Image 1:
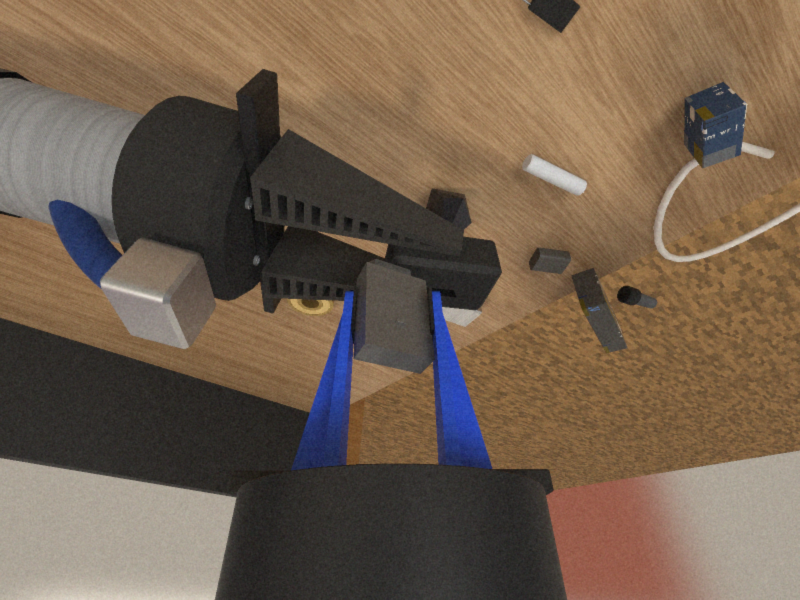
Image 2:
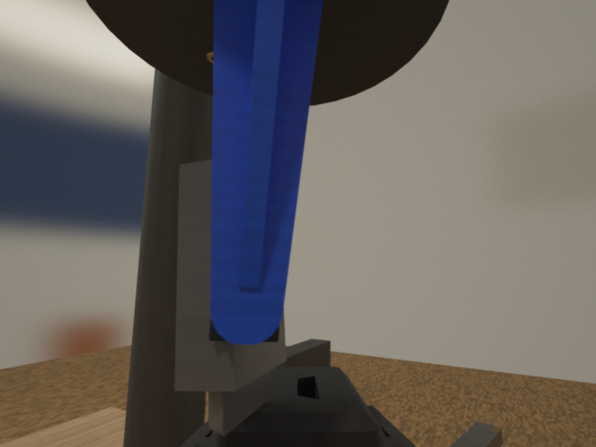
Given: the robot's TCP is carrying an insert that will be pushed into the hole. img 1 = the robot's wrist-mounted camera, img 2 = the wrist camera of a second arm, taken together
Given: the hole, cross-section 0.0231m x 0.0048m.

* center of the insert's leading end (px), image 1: (391, 267)
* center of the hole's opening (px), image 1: (434, 291)
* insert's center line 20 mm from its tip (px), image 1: (392, 304)
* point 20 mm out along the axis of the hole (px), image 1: (438, 328)
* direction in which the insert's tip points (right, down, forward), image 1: [-0.04, -0.76, 0.65]
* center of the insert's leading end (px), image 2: (240, 414)
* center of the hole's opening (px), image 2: (307, 386)
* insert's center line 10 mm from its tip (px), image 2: (239, 356)
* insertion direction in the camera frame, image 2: [0.00, 0.98, -0.21]
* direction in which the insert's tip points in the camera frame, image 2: [0.05, 0.97, -0.22]
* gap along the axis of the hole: 0 mm
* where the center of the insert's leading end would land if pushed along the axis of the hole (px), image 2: (240, 416)
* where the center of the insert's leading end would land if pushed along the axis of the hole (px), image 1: (391, 266)

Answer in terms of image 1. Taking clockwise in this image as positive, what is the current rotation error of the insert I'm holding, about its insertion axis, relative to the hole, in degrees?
+15°

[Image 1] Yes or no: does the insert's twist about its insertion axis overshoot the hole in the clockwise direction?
Yes

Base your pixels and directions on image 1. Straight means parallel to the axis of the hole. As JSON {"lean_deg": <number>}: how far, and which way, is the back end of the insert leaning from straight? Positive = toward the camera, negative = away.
{"lean_deg": 3}

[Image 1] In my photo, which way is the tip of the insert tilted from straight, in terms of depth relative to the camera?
Away from the camera

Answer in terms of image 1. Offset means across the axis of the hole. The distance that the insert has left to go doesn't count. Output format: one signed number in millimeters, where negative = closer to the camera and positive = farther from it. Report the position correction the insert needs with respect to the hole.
18

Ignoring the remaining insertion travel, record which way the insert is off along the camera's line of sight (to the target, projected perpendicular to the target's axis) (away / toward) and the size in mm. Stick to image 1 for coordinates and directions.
Toward, 18 mm

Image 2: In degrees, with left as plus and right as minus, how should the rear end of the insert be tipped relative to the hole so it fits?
-3°

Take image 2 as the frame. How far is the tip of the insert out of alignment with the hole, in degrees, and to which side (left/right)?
3 degrees, right
